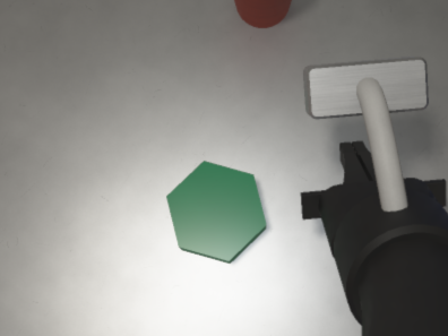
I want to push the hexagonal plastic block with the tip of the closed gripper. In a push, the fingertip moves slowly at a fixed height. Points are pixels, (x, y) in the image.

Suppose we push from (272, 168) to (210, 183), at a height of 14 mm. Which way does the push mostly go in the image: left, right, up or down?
left

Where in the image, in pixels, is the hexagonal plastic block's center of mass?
(217, 213)

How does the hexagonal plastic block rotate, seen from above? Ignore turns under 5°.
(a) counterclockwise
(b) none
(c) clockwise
a
